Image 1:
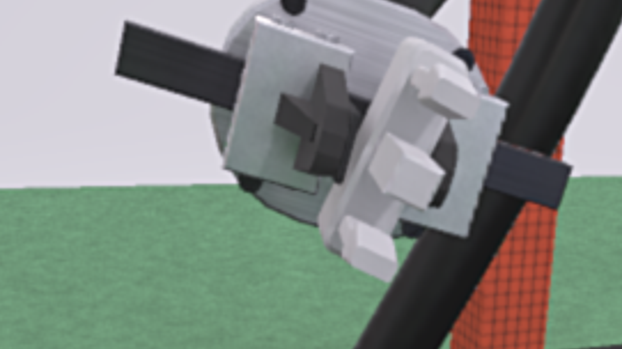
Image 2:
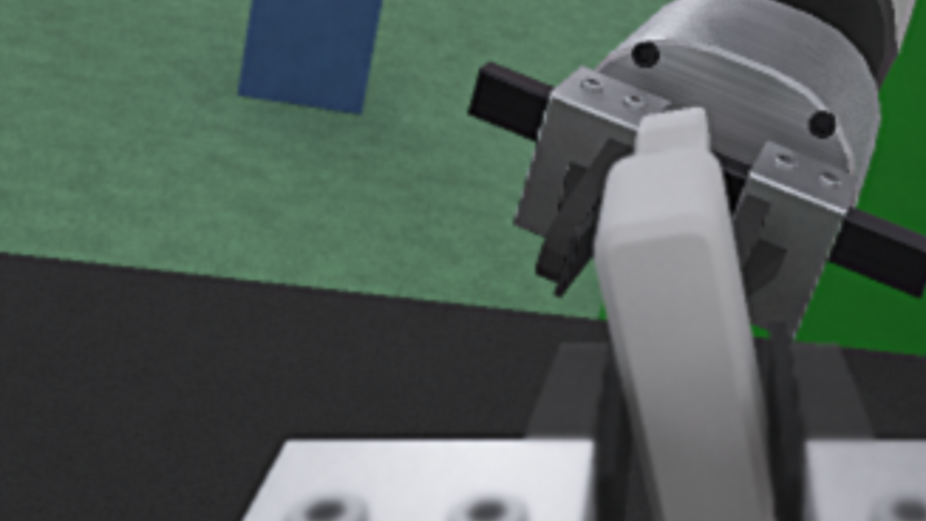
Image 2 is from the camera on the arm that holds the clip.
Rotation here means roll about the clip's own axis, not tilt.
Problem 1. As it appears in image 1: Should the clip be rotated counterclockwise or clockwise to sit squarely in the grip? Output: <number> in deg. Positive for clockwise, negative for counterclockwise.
-10

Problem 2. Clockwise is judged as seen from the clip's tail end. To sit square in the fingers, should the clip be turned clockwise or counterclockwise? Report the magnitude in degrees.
Clockwise, 10 degrees
